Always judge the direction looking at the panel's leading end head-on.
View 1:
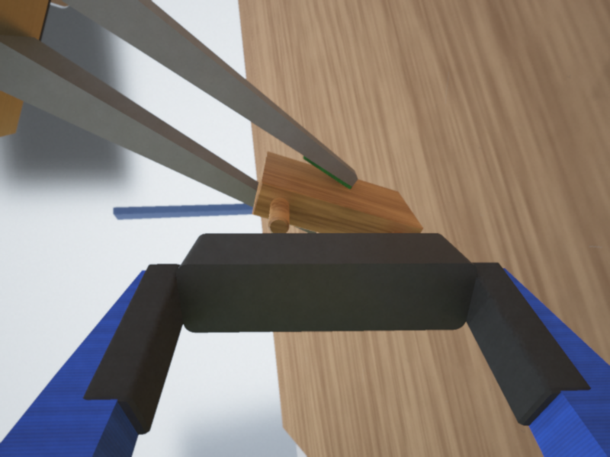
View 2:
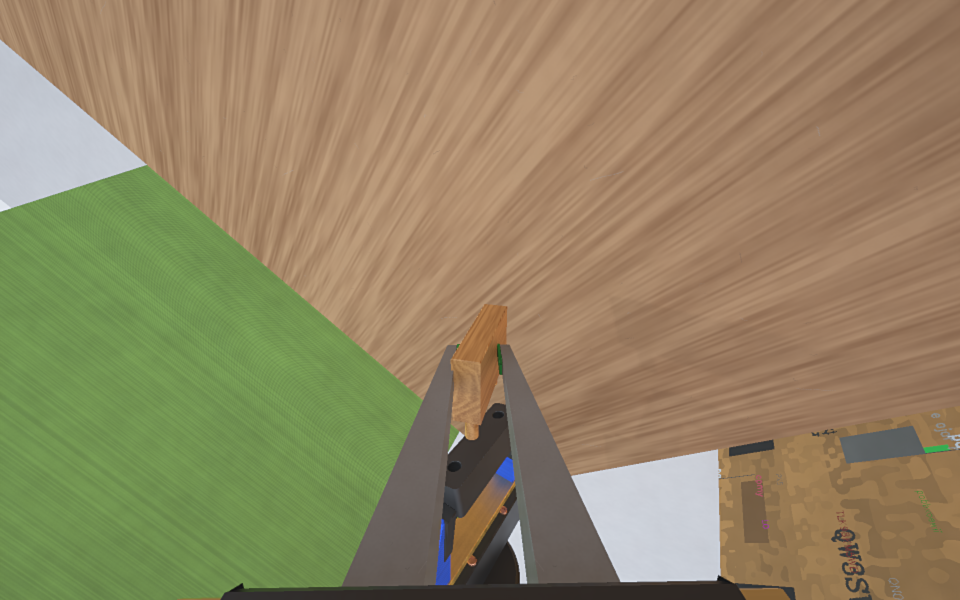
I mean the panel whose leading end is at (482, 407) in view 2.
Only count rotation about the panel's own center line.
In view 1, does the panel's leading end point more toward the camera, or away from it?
Toward

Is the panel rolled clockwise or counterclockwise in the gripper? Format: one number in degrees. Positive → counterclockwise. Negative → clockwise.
15.0
